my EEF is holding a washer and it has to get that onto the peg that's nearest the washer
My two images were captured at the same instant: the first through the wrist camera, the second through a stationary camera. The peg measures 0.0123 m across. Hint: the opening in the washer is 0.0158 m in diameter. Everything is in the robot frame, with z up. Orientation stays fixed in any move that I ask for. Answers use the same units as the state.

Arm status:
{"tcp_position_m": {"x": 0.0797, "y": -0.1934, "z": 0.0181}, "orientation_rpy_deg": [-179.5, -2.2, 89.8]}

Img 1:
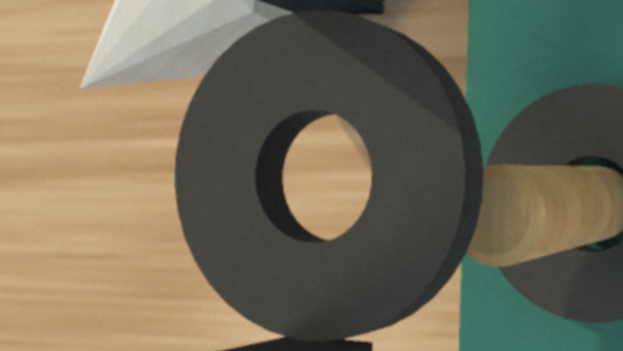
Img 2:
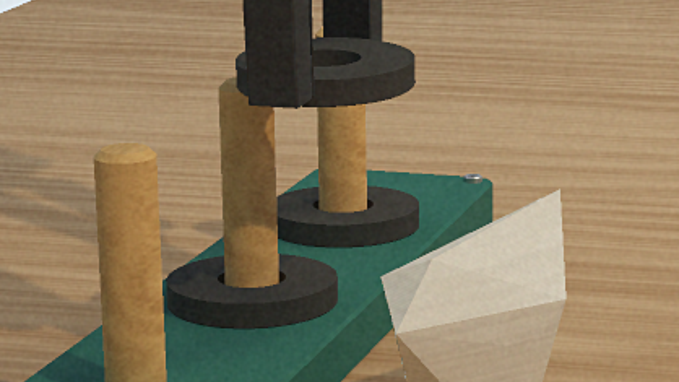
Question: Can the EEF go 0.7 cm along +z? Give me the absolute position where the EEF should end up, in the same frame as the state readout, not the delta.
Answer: {"x": 0.0797, "y": -0.1934, "z": 0.0251}
